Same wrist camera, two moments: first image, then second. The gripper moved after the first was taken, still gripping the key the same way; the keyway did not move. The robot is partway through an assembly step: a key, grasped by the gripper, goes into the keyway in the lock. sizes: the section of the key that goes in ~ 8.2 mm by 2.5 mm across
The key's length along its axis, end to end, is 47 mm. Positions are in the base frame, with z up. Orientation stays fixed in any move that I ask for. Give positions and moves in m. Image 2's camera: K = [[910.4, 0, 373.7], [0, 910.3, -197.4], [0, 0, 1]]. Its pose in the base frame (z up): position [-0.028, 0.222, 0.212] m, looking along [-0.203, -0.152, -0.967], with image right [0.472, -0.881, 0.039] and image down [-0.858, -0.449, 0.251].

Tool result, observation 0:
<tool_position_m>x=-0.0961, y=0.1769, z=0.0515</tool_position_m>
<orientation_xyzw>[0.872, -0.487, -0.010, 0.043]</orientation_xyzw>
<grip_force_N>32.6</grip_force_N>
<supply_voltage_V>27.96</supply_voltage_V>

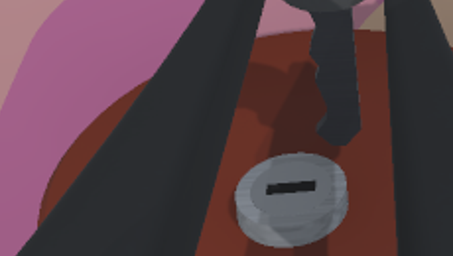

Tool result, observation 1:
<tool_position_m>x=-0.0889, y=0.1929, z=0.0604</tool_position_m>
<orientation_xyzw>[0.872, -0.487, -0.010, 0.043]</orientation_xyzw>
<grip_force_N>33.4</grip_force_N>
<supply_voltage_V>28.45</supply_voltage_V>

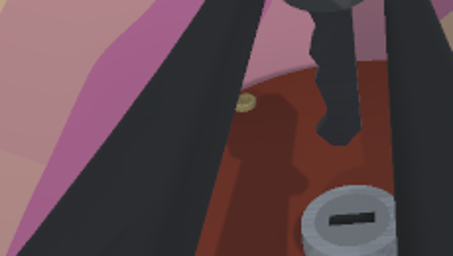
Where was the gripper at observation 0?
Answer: x=-0.0961, y=0.1769, z=0.0515
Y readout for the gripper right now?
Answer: 0.1929 m
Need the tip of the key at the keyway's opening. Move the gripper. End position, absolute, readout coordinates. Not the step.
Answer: x=-0.1030, y=0.1829, z=0.0598
